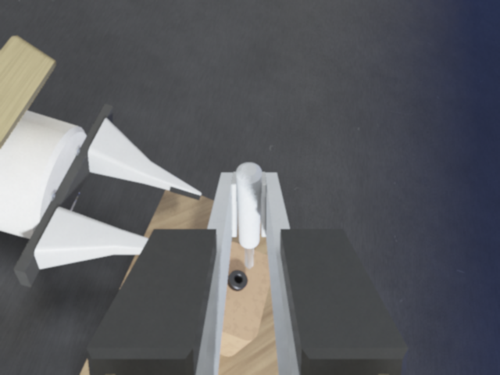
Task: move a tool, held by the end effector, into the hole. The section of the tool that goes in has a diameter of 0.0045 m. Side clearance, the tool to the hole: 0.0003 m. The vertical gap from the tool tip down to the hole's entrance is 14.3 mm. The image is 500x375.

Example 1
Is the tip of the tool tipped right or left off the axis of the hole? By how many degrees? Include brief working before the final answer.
Tip at [249, 268]
50 mm back along its center line: [249, 225]
If it were straight, that would be at [285, 225]
The difference has a component of 35.0 px left
At about 2.13 px/mm, that's 35.0 / 2.13 = 16.4 mm
Its tail end leans asin(16.4 / 50) = 19° that way, so its tip points right
Final answer: 19° right

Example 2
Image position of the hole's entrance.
[238, 279]

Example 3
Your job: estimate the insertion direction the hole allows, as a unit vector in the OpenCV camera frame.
[-0.33, 0.53, 0.78]

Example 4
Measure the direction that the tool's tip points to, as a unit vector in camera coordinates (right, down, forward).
[0.00, 0.54, 0.84]

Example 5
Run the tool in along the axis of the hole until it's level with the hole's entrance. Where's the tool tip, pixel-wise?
[240, 278]

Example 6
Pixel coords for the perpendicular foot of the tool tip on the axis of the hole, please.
[247, 269]
